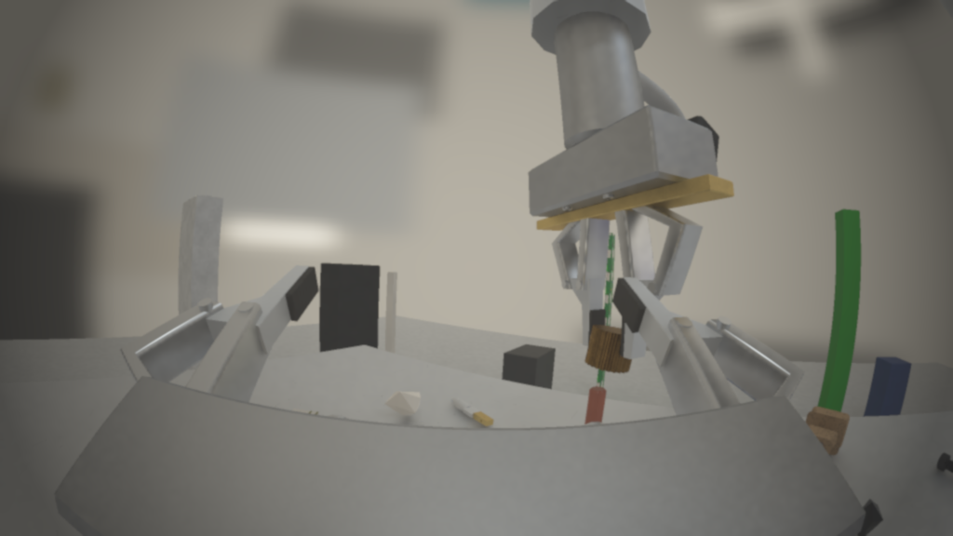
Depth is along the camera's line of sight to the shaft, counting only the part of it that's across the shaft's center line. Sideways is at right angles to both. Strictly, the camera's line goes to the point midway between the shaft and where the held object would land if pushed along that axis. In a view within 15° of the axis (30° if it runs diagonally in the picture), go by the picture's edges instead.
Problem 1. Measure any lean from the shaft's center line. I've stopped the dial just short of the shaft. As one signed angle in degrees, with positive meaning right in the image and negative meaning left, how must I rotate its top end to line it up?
-8°
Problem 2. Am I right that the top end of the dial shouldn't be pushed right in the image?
Yes
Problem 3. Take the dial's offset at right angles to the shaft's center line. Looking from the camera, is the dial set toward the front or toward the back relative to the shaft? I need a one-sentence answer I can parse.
It is set toward the back.
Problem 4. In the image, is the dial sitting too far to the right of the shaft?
Yes
